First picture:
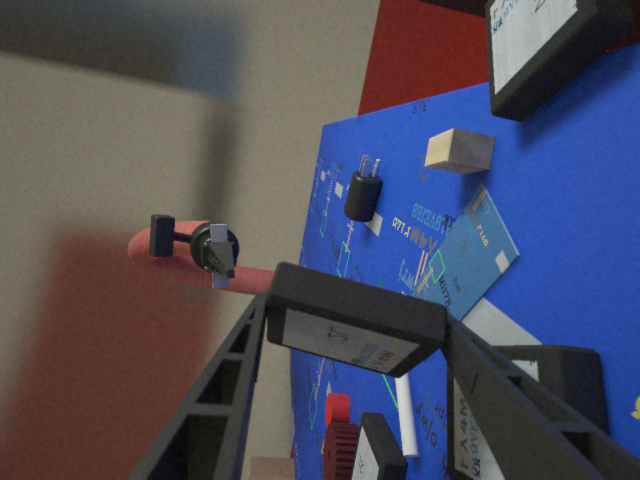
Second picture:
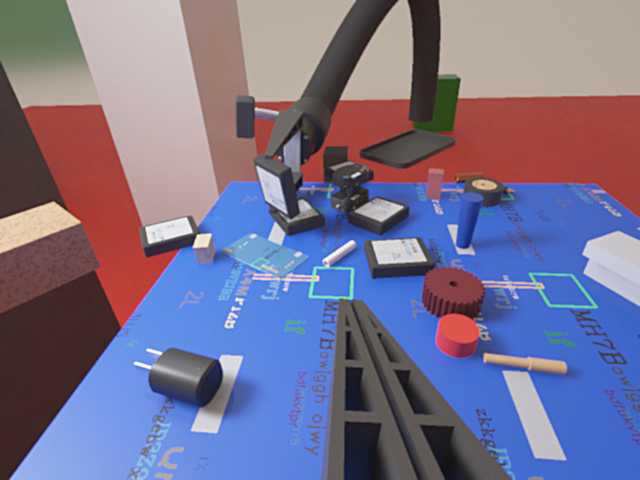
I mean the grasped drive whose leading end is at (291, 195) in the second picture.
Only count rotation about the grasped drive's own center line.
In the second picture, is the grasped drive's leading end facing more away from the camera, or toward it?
Toward
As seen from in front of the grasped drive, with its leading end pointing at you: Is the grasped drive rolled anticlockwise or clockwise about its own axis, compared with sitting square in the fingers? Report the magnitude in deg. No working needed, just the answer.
Anticlockwise, 12 degrees
